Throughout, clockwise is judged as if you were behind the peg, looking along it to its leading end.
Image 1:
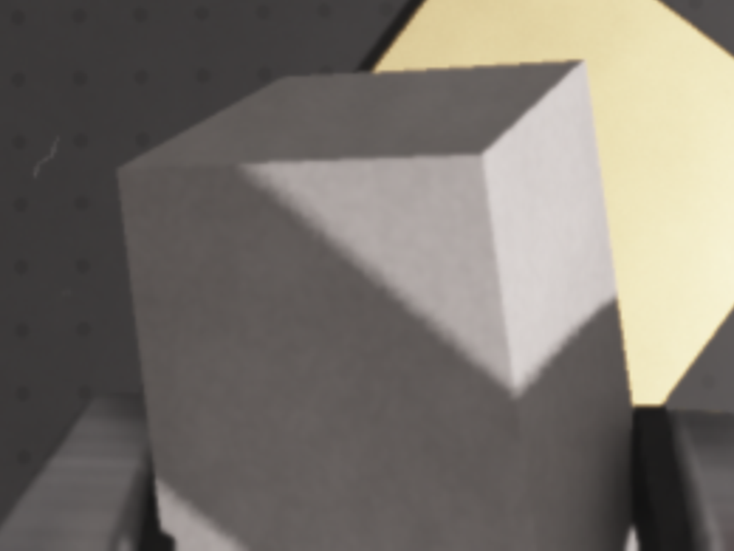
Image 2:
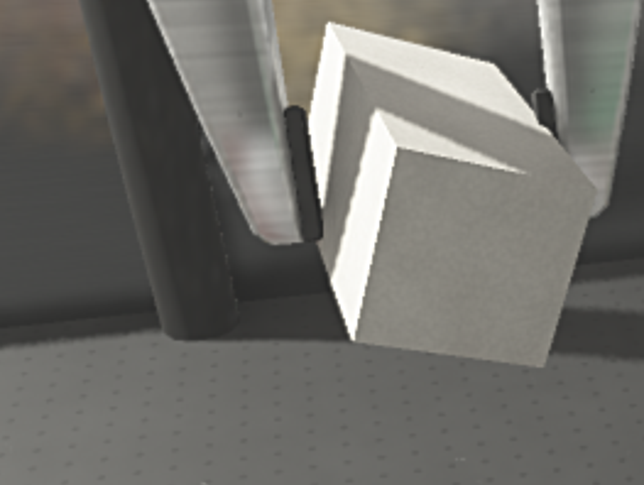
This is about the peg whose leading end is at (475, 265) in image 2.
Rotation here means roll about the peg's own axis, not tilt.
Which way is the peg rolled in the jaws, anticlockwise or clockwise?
anticlockwise

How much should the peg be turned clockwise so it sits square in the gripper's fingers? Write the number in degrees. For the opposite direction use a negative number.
20
